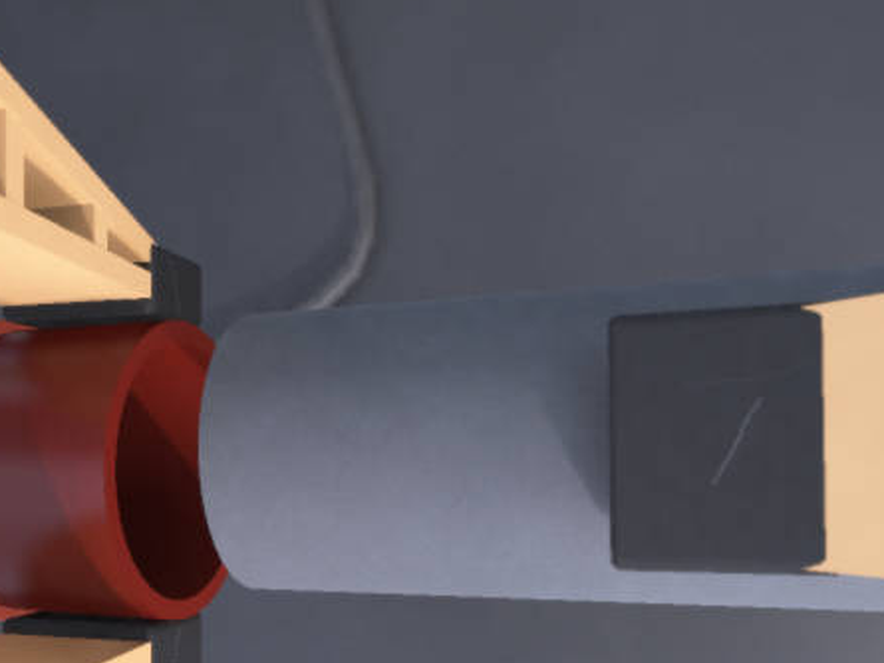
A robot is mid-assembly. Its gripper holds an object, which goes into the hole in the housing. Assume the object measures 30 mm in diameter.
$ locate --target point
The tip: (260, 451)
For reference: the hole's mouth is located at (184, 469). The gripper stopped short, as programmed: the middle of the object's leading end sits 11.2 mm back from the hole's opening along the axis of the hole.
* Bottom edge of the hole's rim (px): (185, 599)
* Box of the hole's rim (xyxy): [115, 339, 240, 600]
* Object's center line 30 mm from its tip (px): (539, 445)
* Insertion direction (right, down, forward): [-0.90, 0.00, 0.44]
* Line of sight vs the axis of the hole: 61°
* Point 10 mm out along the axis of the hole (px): (262, 469)
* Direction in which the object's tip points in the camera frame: [-0.91, 0.01, 0.42]
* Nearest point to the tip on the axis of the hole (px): (272, 469)
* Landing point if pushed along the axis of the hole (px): (170, 452)

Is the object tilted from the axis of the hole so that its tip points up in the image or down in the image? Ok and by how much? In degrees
Down, 1°

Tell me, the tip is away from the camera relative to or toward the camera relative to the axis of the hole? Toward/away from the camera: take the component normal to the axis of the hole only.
Toward
